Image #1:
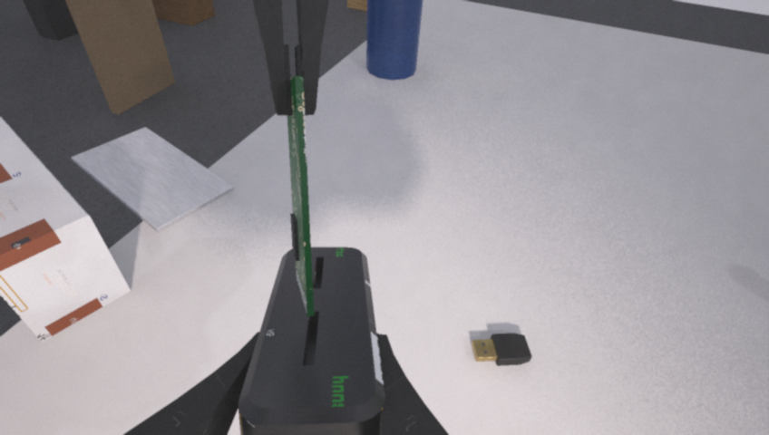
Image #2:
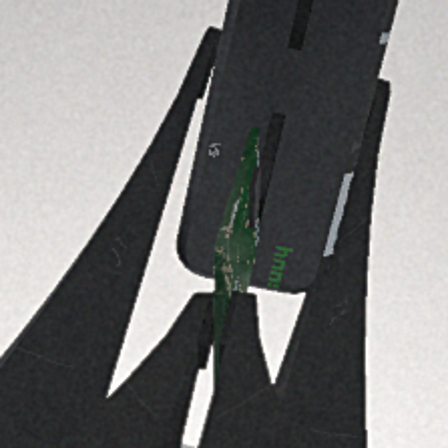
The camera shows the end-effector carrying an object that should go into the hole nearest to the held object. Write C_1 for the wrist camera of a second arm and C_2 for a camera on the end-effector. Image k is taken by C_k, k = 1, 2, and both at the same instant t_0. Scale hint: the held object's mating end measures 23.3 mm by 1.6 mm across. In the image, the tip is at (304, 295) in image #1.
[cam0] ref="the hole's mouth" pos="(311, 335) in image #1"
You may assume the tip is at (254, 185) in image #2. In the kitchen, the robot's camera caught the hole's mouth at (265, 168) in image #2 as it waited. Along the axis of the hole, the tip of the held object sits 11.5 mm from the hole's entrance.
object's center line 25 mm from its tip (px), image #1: (299, 203)
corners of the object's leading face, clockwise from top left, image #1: (296, 278), (302, 278), (314, 316), (307, 317)
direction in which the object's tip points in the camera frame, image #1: [0.00, 0.96, 0.28]
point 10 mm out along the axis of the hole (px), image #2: (263, 189)
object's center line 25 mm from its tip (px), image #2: (241, 238)
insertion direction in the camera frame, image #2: [-0.05, -0.28, 0.96]
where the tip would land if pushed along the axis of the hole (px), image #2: (258, 161)
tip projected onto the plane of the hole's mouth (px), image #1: (305, 333)
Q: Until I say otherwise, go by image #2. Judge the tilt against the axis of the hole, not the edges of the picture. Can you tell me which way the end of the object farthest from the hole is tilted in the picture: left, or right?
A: Left
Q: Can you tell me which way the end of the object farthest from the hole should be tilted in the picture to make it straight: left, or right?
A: Right
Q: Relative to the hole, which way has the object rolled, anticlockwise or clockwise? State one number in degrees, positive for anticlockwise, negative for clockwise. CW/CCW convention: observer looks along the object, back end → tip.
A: 12
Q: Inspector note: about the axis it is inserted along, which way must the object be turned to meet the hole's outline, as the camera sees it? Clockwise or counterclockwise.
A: clockwise
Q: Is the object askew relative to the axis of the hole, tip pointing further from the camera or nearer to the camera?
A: further
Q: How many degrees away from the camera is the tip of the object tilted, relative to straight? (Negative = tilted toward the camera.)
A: 4°
